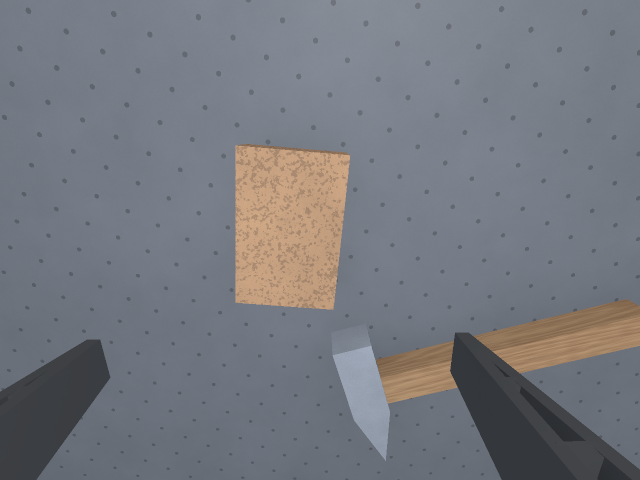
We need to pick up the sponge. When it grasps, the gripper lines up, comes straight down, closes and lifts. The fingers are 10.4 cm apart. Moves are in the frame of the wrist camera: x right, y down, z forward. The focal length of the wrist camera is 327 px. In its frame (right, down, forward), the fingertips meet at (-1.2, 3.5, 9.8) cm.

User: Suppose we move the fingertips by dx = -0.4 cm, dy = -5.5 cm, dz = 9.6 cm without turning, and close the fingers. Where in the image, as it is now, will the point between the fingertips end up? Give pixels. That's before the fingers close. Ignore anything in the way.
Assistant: (292, 205)

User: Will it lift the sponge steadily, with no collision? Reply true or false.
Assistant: true

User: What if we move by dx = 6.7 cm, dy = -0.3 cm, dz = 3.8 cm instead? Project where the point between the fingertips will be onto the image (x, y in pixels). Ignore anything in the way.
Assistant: (452, 315)

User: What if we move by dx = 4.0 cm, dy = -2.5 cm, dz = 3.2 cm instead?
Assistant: (390, 264)

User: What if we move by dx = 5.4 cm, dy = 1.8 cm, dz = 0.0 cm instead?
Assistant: (459, 415)

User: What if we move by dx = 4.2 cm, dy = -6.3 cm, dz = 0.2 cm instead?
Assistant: (417, 146)
